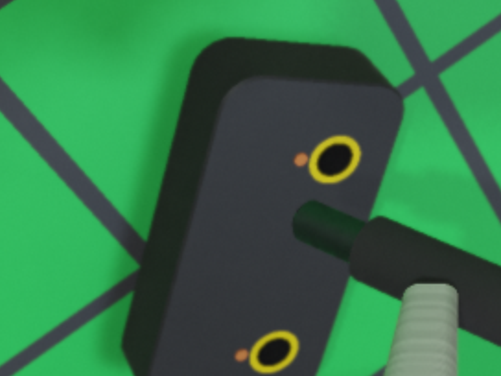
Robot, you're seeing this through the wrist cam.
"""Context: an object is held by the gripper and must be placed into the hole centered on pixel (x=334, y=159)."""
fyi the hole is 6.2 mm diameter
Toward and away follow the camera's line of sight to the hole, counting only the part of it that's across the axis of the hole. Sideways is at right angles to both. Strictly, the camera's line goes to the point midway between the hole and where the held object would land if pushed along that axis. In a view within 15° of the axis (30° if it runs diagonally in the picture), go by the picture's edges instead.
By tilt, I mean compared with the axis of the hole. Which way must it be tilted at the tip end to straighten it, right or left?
right
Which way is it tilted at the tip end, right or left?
left
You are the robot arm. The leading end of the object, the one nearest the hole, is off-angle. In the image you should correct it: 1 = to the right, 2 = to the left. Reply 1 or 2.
1
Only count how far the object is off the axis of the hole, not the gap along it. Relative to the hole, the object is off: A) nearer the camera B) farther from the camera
A
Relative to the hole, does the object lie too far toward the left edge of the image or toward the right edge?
It lies too far toward the left edge.
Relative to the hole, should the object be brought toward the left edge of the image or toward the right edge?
It should be brought toward the right edge.
